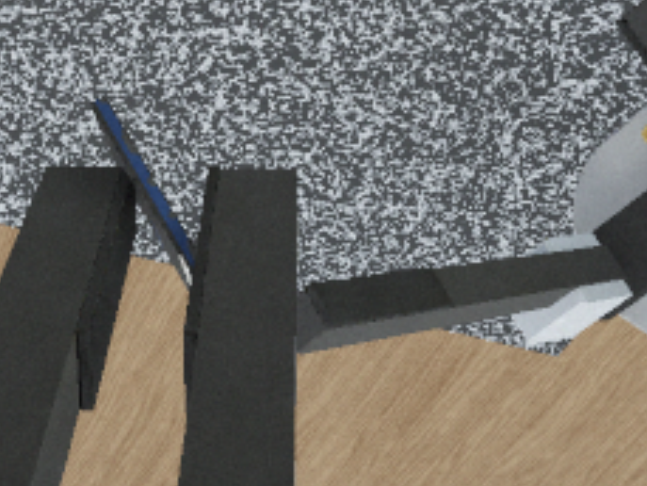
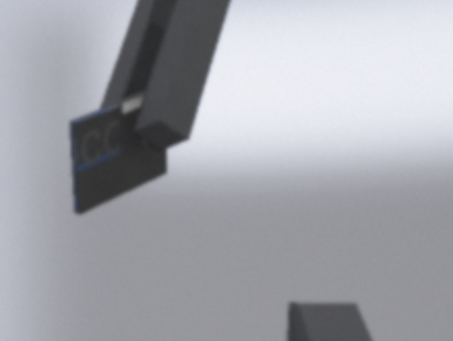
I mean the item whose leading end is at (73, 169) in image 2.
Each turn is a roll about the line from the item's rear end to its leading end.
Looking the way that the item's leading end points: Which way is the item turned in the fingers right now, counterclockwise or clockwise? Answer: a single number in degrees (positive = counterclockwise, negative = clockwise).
32

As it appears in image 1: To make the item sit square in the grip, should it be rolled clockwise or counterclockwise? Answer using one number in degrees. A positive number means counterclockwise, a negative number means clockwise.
-32

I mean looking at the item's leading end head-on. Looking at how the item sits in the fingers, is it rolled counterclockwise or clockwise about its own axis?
clockwise

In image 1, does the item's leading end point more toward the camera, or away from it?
away
